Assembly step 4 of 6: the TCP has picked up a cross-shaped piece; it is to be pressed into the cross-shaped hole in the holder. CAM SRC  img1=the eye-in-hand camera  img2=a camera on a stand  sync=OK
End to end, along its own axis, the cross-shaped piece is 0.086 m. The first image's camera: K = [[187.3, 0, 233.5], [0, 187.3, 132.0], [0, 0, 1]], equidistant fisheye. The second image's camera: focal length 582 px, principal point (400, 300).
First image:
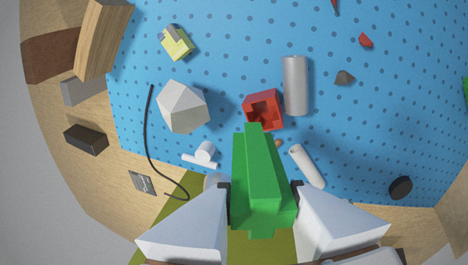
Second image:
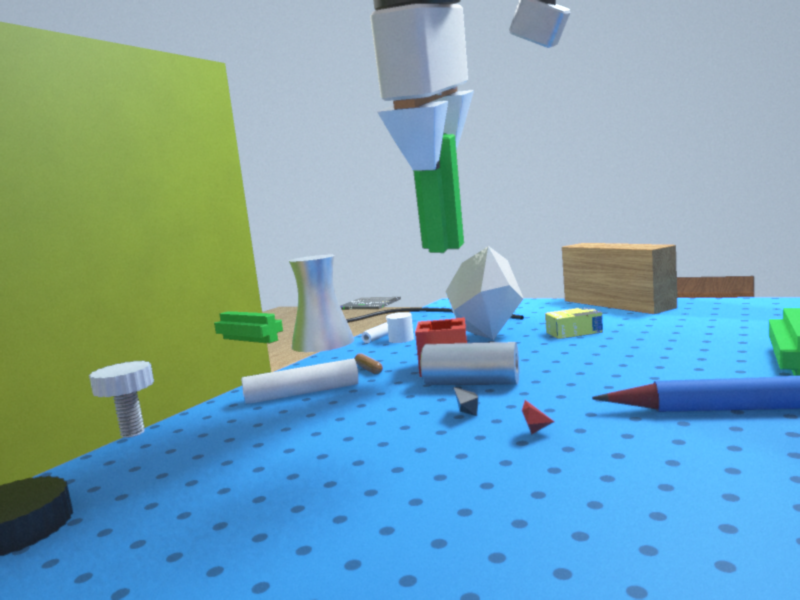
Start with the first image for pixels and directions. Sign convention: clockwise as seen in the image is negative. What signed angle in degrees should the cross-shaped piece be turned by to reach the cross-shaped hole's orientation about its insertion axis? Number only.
19
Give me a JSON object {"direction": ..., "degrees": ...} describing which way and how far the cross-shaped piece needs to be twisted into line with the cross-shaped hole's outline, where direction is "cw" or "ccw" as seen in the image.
{"direction": "ccw", "degrees": 19}
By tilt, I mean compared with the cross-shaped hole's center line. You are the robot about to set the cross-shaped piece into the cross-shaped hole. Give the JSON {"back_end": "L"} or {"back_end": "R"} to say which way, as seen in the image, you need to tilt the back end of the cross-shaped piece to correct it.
{"back_end": "L"}
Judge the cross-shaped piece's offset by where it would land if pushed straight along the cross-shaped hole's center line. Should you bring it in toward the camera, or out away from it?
Out away from it
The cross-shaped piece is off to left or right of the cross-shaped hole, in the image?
Left
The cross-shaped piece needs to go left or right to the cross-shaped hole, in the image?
Right
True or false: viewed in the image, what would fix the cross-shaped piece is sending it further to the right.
True
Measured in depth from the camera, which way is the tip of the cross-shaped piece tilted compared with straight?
Away from the camera
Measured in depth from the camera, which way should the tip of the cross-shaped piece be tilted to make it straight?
Toward the camera
